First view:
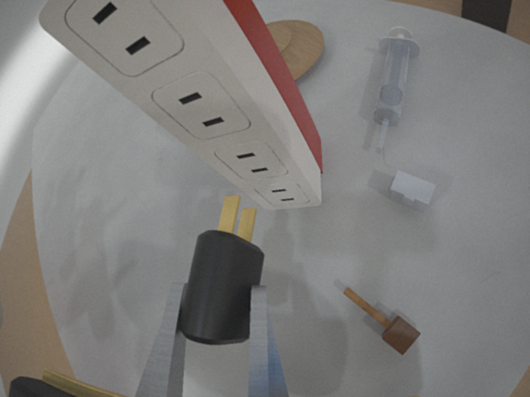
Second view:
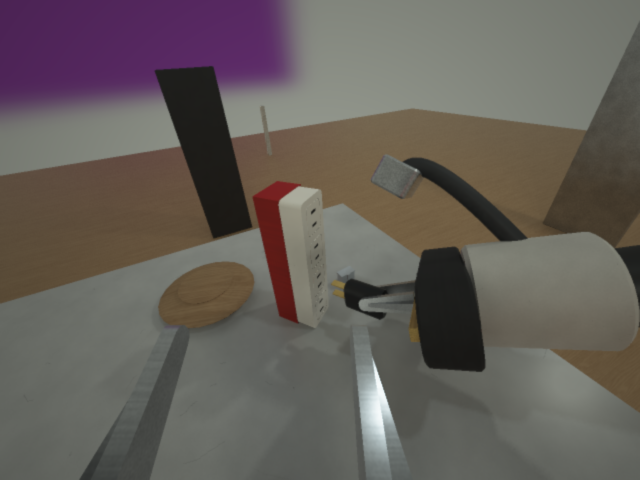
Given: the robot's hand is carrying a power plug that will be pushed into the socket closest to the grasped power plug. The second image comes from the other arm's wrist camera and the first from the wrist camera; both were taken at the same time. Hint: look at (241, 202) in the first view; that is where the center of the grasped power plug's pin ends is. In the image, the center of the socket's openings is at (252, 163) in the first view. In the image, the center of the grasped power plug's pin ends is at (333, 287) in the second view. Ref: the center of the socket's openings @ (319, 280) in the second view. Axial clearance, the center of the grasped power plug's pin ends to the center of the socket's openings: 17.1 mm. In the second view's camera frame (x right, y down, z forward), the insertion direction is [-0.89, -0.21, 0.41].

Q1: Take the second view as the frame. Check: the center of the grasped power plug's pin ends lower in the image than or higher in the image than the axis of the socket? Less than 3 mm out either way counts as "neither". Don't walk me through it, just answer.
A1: neither

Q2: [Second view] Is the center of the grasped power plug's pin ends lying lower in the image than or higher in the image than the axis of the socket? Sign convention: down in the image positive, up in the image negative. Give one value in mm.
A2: +2

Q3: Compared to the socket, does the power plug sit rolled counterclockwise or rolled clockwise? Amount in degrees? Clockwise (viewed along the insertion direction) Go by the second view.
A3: counterclockwise, 2.5°

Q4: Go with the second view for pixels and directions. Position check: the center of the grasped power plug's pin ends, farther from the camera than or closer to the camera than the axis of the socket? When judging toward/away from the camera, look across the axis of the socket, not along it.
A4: closer

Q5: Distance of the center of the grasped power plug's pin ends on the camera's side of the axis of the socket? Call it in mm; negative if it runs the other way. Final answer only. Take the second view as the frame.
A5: +2

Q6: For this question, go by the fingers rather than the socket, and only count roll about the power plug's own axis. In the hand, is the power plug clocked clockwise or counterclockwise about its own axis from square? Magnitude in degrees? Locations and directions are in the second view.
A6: counterclockwise, 25.8°

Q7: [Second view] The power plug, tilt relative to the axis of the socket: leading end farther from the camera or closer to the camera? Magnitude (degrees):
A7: farther, 5.7°

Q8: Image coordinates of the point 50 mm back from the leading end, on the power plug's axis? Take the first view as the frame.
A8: (217, 331)

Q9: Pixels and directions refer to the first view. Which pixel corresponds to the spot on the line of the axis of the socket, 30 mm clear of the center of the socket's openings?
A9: (247, 234)

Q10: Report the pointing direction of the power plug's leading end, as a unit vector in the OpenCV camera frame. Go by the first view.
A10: [0.15, -0.92, 0.36]

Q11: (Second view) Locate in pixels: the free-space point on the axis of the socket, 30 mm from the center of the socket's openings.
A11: (346, 288)

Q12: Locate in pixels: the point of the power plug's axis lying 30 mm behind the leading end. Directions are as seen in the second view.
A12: (361, 297)

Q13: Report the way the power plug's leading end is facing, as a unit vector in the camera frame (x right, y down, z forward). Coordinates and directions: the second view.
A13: [-0.84, -0.22, 0.50]

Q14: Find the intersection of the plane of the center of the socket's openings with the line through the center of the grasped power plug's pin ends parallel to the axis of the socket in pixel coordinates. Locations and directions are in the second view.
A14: (317, 282)

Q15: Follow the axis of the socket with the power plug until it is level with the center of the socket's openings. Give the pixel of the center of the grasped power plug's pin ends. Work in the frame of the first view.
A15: (245, 164)

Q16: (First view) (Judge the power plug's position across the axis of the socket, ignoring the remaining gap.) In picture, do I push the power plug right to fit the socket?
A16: Yes

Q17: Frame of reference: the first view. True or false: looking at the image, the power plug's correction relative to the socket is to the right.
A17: True

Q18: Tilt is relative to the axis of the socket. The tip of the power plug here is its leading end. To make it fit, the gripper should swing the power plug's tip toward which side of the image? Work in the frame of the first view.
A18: Left
